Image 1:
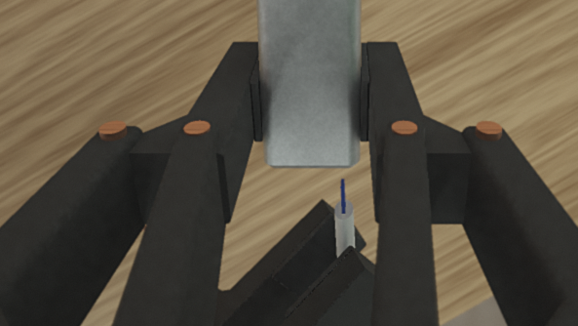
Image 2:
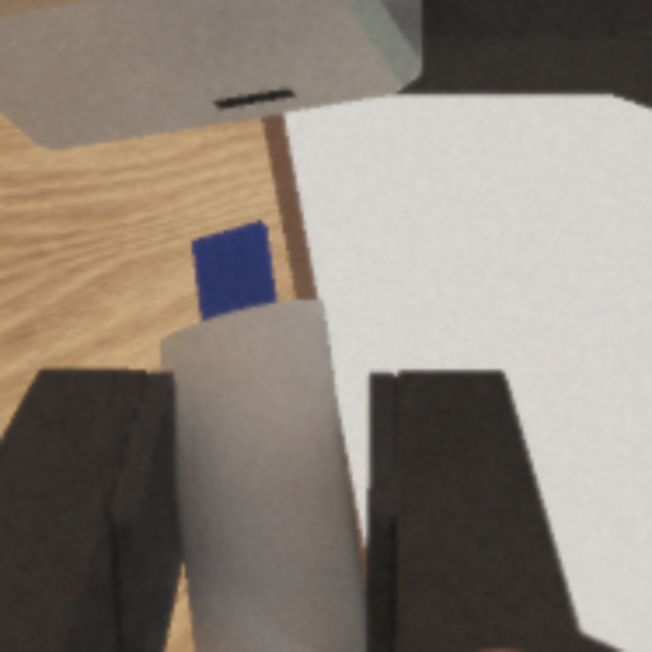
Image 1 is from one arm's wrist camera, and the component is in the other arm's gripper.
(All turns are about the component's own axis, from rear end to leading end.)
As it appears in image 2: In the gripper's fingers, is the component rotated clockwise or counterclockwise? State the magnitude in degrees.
21° counterclockwise
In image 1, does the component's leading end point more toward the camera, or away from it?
toward
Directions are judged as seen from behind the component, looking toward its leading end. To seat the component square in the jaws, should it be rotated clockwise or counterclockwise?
clockwise
